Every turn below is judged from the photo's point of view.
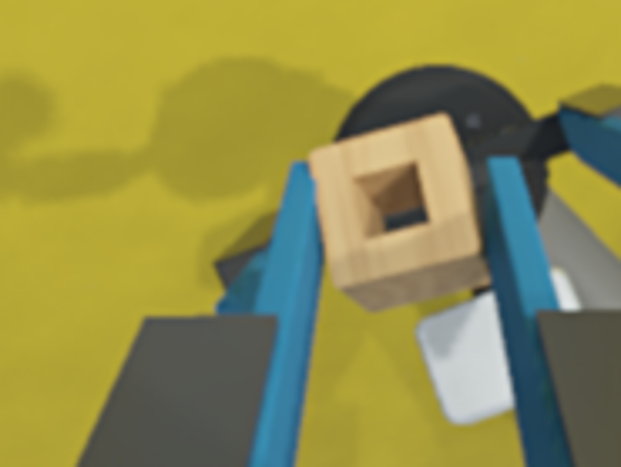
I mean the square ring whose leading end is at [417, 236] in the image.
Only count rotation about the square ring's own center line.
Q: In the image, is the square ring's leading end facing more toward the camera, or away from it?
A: away

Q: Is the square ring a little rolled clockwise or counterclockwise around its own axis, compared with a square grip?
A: counterclockwise
